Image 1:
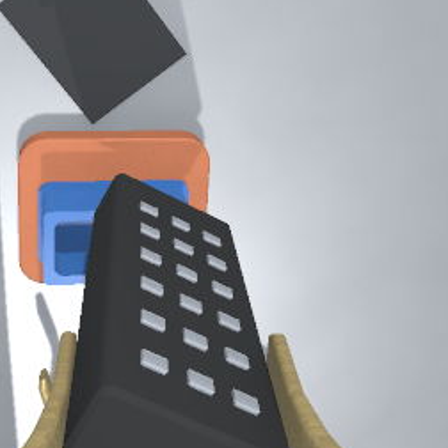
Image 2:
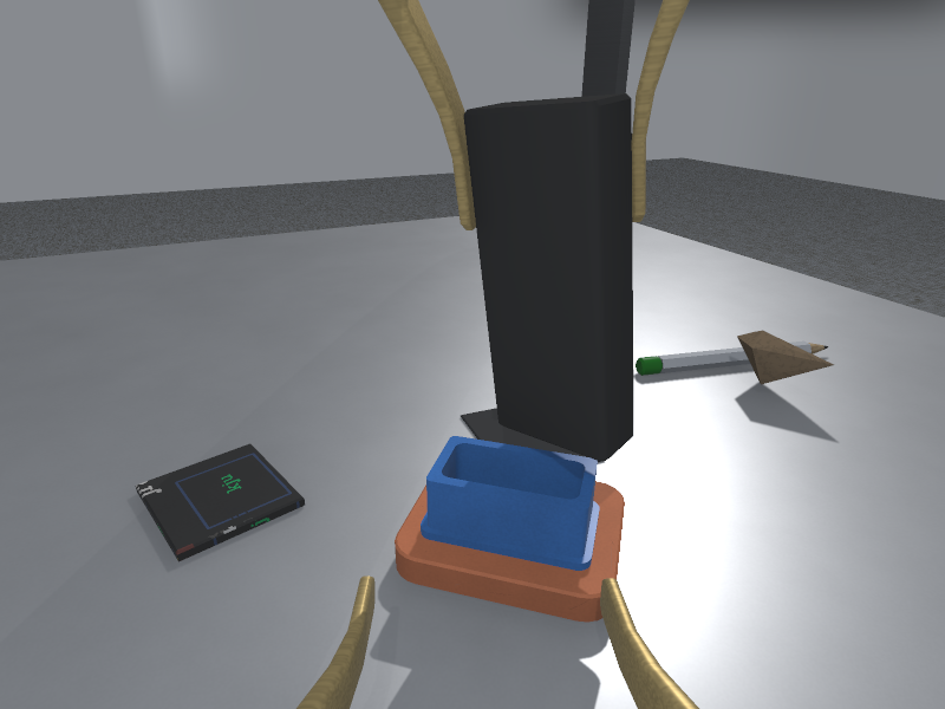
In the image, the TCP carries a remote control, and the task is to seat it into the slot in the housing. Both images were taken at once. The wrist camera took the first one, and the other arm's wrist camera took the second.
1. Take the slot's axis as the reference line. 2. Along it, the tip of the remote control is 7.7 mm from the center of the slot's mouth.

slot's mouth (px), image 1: [118, 247]
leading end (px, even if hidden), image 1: [162, 220]
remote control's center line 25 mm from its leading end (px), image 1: [165, 266]
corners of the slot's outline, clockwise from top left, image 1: [54, 221], [182, 218], [179, 271], [53, 276]
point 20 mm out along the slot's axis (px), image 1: [125, 281]
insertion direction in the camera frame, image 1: [-0.14, -0.24, 0.96]
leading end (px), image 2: [563, 430]
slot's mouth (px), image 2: [513, 469]
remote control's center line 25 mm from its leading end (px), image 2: [558, 351]
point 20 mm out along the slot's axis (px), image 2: [516, 406]
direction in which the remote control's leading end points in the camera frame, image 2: [0.12, 0.90, 0.42]
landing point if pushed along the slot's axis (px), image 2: [561, 453]
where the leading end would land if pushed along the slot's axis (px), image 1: [158, 209]
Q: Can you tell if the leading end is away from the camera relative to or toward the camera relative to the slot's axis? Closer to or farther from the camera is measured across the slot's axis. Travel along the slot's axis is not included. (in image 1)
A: toward
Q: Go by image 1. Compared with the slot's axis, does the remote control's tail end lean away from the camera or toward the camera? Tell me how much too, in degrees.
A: 0°
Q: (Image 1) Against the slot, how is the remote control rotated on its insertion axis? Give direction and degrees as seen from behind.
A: Clockwise 26°
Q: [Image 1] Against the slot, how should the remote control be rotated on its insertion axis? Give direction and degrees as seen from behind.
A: Anticlockwise 26°
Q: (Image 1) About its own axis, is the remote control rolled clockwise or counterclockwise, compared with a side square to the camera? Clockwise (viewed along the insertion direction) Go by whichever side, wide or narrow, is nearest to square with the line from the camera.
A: clockwise
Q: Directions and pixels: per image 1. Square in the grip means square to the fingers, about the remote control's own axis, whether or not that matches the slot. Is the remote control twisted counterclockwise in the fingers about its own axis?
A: no
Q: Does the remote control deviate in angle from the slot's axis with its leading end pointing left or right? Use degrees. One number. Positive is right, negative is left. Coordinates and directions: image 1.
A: 7
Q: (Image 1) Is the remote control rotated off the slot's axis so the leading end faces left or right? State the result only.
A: right
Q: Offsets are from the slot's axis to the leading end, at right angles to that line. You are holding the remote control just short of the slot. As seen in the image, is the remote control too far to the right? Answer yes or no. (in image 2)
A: Yes
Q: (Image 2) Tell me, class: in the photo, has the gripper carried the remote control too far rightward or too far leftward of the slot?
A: It has carried it too far rightward.
